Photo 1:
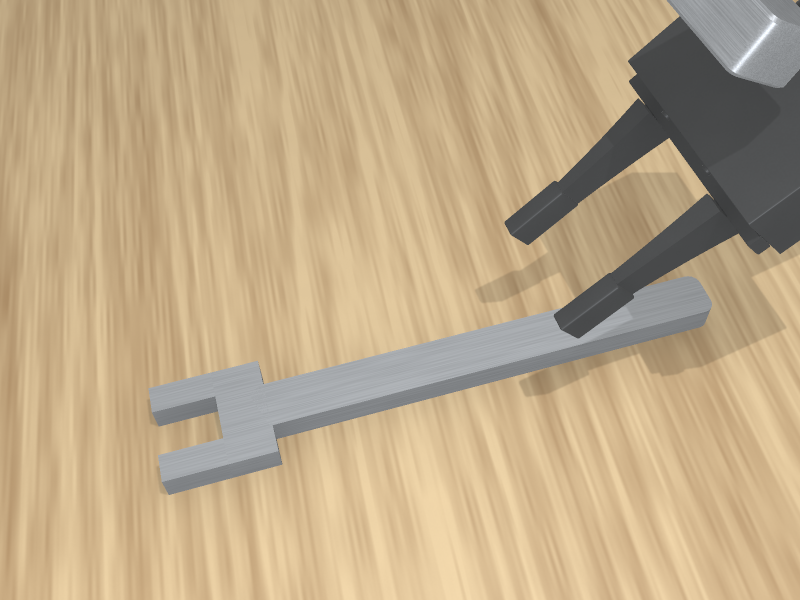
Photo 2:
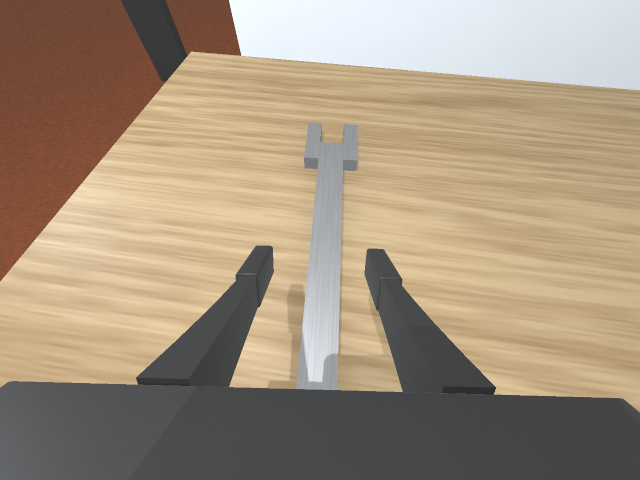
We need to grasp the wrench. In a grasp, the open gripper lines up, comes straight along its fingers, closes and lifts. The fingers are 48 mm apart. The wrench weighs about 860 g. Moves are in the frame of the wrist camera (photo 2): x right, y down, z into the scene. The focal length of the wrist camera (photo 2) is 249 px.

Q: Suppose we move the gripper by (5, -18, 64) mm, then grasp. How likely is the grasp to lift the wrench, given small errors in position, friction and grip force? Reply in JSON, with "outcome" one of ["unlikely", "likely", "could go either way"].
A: {"outcome": "could go either way"}
